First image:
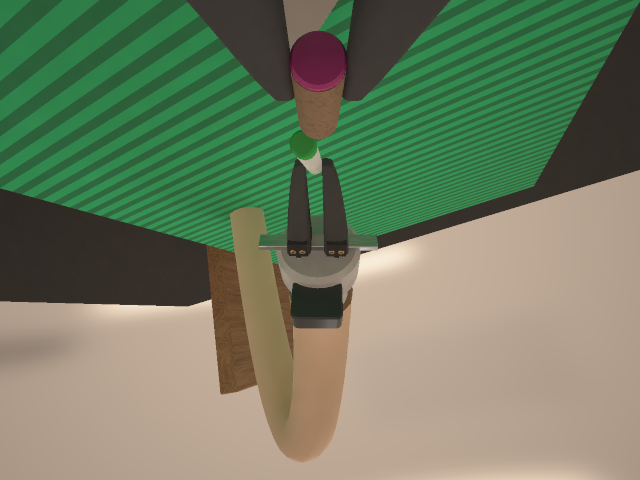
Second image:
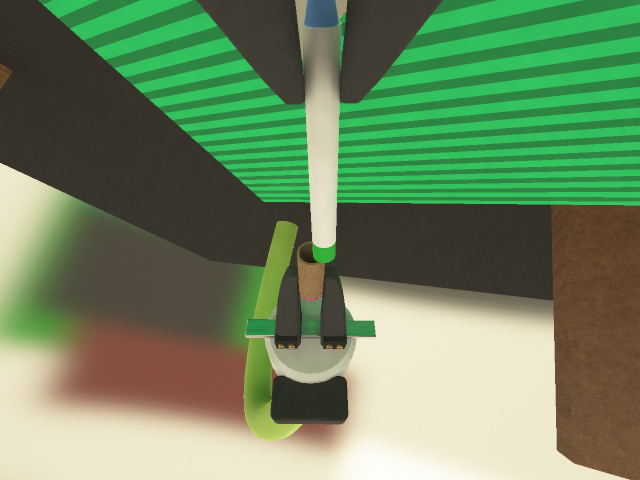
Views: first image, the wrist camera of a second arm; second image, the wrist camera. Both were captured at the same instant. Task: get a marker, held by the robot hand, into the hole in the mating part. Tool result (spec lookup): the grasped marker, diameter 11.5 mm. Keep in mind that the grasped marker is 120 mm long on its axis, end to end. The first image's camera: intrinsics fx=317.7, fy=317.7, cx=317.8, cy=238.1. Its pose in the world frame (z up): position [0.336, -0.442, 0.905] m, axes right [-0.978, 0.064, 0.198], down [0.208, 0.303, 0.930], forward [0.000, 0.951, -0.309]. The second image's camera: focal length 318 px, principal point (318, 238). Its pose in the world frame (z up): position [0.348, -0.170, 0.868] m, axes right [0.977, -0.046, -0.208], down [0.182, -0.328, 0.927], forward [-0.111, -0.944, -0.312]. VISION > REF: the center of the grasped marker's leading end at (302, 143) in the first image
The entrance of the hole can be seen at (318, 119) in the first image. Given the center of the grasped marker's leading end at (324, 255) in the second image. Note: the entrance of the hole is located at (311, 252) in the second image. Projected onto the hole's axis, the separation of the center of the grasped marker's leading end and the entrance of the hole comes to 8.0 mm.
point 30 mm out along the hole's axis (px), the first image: (318, 142)
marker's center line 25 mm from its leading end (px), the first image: (307, 151)
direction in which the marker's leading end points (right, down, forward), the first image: [-0.04, 0.13, -0.99]
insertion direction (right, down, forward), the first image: [0.00, 0.00, -1.00]
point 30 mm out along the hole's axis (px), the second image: (311, 216)
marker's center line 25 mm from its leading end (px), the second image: (323, 219)
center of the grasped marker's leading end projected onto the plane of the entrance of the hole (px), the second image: (323, 264)
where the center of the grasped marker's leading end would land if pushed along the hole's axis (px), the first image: (301, 137)
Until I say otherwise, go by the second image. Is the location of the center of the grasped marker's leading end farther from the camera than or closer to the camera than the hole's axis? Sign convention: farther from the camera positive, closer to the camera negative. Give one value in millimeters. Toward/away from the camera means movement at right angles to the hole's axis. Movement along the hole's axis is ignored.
-7
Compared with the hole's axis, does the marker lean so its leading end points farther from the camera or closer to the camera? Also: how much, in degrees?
7 degrees closer
